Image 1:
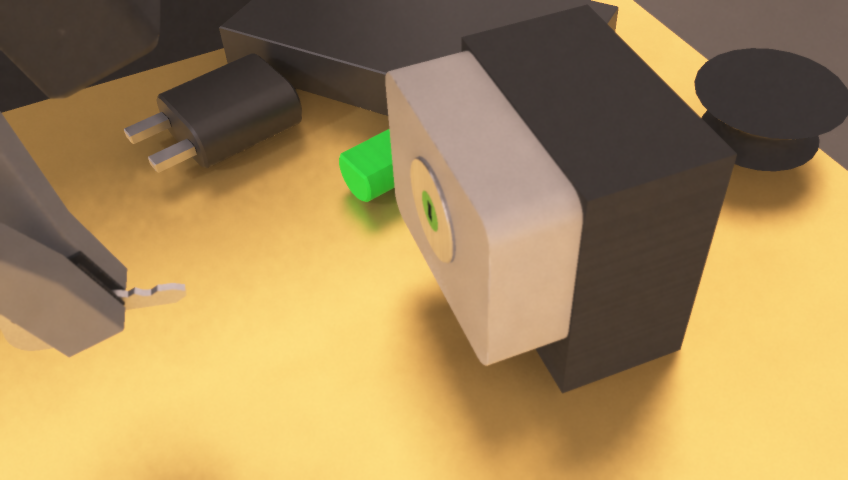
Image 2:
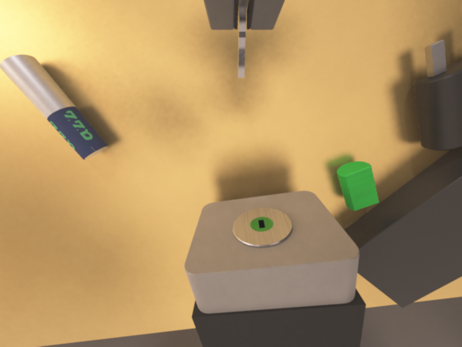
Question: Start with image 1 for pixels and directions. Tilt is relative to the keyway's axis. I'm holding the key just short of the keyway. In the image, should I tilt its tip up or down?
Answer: Up
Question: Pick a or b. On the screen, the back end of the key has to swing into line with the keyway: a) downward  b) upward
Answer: a
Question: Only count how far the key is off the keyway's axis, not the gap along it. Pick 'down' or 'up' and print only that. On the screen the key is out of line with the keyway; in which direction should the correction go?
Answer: up
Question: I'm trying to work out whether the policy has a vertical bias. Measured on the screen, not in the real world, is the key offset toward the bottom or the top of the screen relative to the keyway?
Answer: Bottom
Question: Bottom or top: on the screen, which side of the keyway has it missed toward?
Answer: bottom
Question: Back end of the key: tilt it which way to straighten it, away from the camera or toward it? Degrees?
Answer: Toward the camera, 5°
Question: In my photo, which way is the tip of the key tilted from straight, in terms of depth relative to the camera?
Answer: Toward the camera
